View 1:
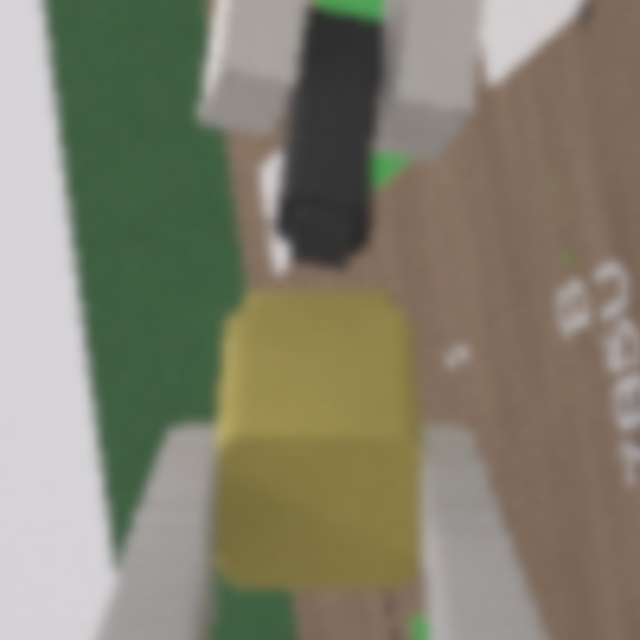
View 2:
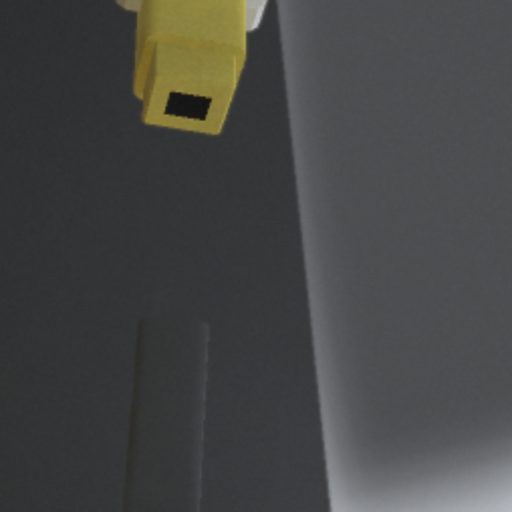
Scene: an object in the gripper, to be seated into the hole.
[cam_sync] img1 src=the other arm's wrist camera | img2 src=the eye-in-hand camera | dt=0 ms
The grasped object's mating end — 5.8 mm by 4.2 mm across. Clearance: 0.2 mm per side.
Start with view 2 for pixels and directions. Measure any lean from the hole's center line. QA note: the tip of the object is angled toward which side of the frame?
Right
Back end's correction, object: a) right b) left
a
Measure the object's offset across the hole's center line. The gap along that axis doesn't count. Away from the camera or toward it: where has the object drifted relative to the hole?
Away from it
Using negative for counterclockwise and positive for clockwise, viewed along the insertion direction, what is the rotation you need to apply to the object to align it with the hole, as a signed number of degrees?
+11°
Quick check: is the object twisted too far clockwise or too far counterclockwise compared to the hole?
counterclockwise
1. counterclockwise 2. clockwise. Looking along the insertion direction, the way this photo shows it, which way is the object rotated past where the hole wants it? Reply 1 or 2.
1
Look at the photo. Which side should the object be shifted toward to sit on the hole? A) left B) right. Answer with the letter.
B
